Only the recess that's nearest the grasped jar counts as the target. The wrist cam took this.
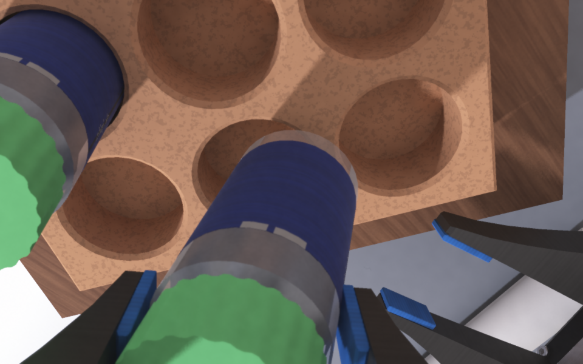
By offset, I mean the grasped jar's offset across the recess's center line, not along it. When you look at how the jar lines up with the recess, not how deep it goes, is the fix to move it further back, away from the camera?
Yes
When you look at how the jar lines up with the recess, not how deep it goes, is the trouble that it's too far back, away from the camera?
No
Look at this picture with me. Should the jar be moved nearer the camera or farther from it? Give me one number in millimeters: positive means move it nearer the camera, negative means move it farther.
-1.7 mm
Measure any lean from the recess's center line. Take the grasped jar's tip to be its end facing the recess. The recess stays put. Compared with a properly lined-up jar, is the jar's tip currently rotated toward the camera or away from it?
The tip is rotated 5° away from the camera.
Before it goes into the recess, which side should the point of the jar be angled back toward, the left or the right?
It should be angled back toward the left.
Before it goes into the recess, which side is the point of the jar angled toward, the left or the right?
It's angled toward the right.
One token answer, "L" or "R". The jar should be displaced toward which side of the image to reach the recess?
L
